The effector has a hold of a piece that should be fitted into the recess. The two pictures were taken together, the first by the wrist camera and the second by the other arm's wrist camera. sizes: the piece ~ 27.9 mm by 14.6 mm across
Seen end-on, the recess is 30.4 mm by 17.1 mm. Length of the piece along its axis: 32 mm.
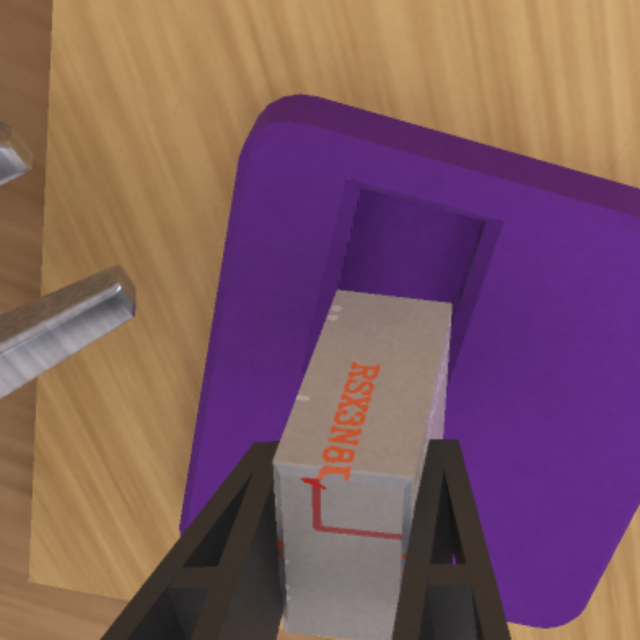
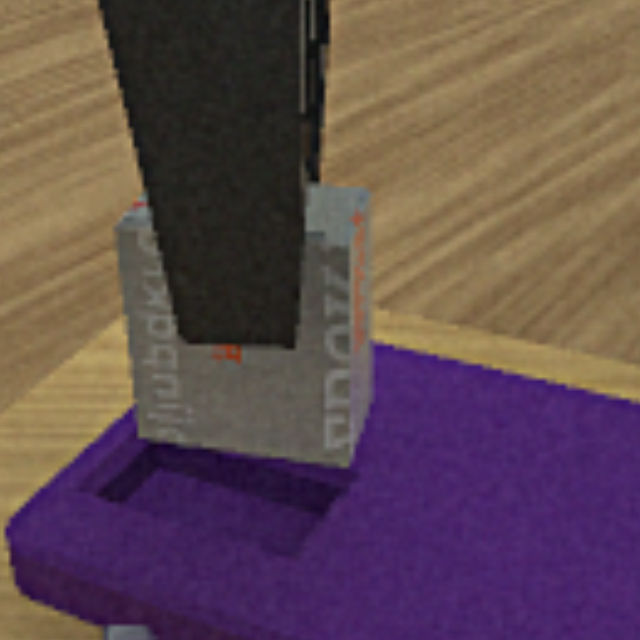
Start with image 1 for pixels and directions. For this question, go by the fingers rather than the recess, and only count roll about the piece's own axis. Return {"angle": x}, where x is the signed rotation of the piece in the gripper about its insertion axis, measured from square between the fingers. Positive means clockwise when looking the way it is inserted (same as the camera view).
{"angle": 8}

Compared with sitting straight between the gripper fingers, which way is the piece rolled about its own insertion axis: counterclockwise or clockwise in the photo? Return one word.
clockwise

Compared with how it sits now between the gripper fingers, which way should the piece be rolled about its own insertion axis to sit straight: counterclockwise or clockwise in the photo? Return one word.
counterclockwise

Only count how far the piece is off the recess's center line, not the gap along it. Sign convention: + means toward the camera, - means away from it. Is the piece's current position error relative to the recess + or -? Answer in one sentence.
The error is -.

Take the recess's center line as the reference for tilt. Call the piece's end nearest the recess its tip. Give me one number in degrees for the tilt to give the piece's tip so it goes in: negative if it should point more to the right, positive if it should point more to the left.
+2°

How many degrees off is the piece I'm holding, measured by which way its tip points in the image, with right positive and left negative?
2°

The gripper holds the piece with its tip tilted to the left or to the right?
The tip is tilted to the right.

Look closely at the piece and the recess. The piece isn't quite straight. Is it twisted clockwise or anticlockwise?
anticlockwise

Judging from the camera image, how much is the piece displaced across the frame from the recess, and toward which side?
1.6 mm toward the right

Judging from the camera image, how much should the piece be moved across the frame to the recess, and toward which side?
1.6 mm toward the left
